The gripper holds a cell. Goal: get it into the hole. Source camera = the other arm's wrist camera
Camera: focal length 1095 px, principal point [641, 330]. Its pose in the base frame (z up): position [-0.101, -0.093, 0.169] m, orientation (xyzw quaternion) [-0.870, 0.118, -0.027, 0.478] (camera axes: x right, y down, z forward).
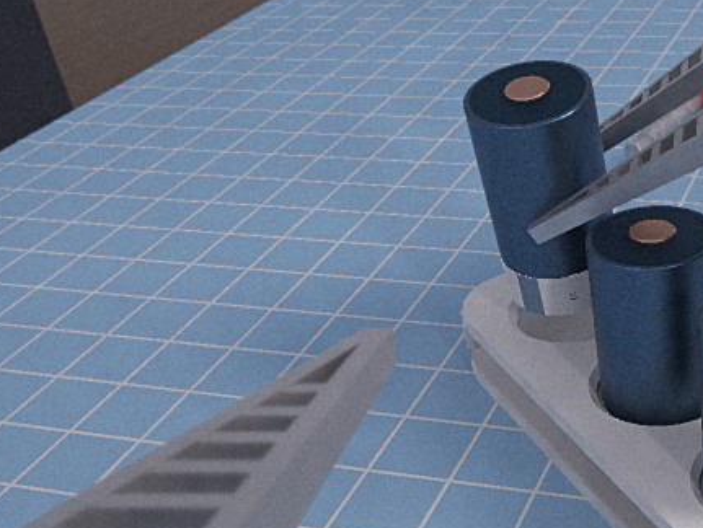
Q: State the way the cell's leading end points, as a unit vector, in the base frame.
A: [0.08, 0.15, -0.99]
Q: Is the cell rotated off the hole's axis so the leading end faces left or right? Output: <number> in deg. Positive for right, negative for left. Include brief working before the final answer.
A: Leading end at [565, 278]
50 mm back along its center line: [535, 129]
If it were straight, that would be at [545, 114]
The difference has a component of 12.3 px left
At about 3.85 px/mm, that's 12.3 / 3.85 = 3.2 mm
Its tail end leans asin(3.2 / 50) = 4° that way, so its leading end points right
=> 4
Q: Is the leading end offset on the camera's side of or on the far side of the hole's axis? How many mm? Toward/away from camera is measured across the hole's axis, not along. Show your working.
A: Leading end at [565, 278], hole at [573, 305]
Gap along the axis ≈ 12.3 mm
Pushed straight in, it lands at [569, 314]
Its miss has a component of 8.2 px towards the camera
Scale that way ≈ 1.76 px/mm
Offset = 8.2 / 1.76 = 4.7 mm
=> Camera's side, 4.7 mm
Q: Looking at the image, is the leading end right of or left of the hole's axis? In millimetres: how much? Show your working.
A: Leading end at [565, 278], hole at [573, 305]
Gap along the axis ≈ 12.3 mm
Pushed straight in, it lands at [569, 314]
Its miss has a component of 5.1 px left
Scale that way ≈ 3.39 px/mm
Offset = 5.1 / 3.39 = 1.5 mm
=> Left, 1.5 mm
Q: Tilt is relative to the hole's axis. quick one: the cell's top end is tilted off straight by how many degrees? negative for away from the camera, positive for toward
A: +9°
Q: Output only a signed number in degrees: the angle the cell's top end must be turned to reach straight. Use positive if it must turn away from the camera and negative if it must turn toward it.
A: 9
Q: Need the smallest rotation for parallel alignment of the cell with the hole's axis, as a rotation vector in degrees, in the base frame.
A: [-8, 5, 0]
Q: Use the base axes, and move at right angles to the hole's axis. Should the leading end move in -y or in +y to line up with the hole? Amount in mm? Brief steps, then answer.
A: Move right ≈ 1.5 mm, along [0.99, -0.12, 0.00]
Move away from the camera ≈ 4.7 mm, along [0.12, 0.99, 0.00]
y: 1.5 × -0.12 + 4.7 × 0.99 = 4.5 mm
=> +y, 4.5 mm
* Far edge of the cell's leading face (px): [561, 244]
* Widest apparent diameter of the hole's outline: 119 px
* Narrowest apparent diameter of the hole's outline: 61 px
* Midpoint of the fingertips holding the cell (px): [544, 202]
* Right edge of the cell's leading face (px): [621, 269]
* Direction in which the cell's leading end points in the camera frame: [0.11, 0.74, 0.67]
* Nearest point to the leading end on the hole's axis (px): [569, 270]
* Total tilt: 10 degrees
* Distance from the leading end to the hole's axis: 4.9 mm
